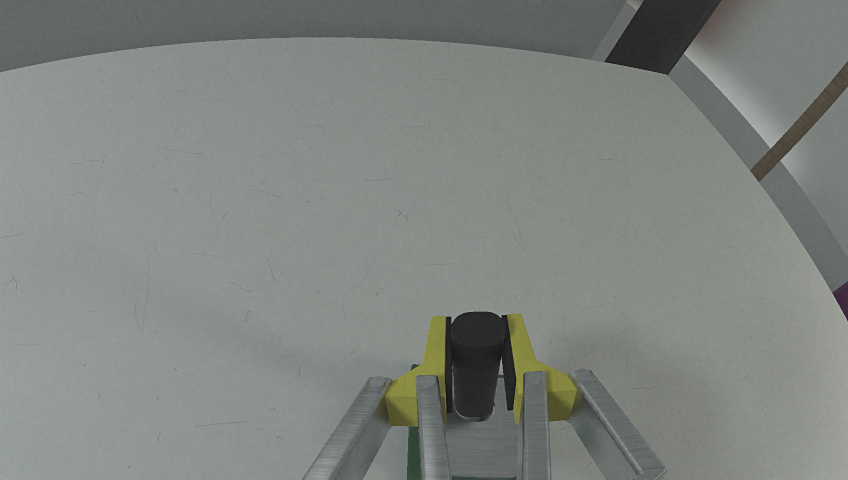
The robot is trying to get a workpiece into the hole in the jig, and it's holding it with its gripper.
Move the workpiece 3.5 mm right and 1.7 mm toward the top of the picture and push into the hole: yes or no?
No. Swing the workpiece's back end 22 degrees right and 3 degrees toward the bottom of the picture, pivoting on its tip. Then make that move, and guide it straight in.
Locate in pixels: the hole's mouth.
[474, 404]
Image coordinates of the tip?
[474, 403]
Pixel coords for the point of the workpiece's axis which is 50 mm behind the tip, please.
[476, 358]
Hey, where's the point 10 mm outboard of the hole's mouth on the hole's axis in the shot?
[483, 398]
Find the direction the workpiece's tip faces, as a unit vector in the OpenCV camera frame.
[0.08, 0.65, 0.76]
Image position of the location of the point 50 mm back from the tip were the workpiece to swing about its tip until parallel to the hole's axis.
[526, 366]
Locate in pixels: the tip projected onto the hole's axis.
[480, 400]
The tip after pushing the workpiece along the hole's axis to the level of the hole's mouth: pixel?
[468, 407]
